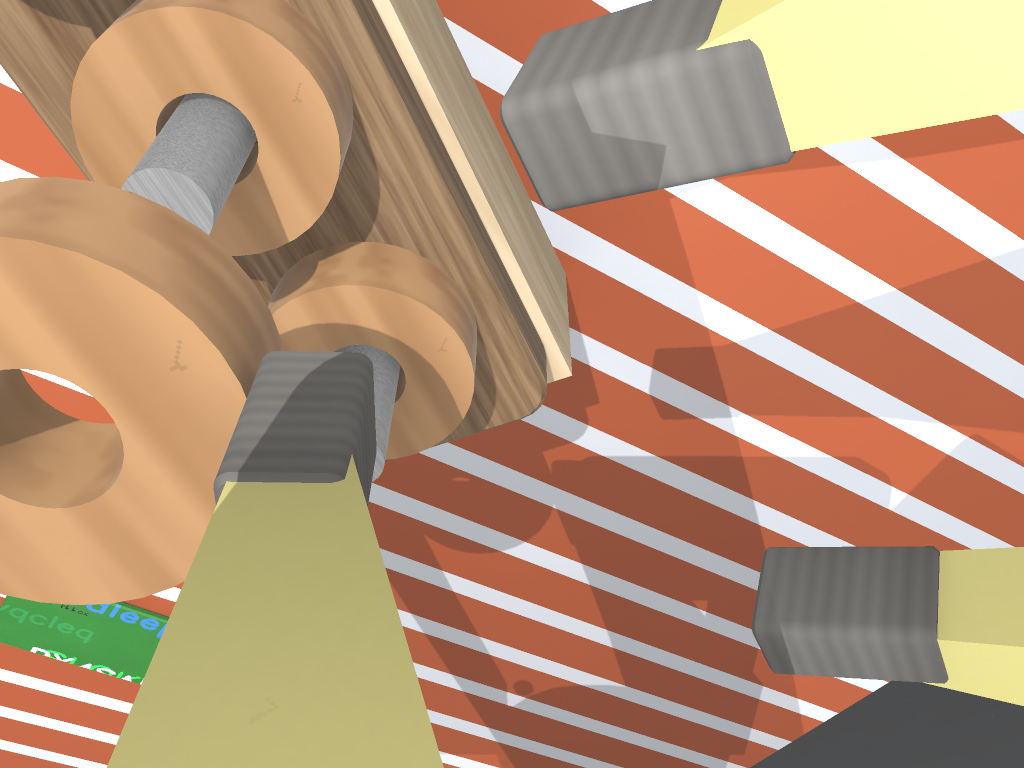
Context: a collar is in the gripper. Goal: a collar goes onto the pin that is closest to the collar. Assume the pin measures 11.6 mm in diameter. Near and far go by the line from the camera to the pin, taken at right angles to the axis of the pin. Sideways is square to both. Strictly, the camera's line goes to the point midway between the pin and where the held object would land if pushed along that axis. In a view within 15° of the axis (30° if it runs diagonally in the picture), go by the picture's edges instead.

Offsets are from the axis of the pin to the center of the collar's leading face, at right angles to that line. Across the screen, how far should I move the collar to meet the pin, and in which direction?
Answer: 1.3 mm to the left

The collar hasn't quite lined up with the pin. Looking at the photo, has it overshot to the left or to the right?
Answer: It has overshot to the right.

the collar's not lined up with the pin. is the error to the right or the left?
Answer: to the right

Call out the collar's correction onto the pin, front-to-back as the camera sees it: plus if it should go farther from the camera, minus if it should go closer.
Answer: +3.0 mm

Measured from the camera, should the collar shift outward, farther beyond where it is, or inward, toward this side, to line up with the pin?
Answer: Outward

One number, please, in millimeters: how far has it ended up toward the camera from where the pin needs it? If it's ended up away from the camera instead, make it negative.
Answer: +3.0 mm

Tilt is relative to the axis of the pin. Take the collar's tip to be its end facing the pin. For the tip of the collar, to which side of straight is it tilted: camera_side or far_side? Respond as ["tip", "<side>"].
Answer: ["tip", "far_side"]

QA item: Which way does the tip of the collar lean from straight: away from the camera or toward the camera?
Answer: The tip leans 7° away from the camera.

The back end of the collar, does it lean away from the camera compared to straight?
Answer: No
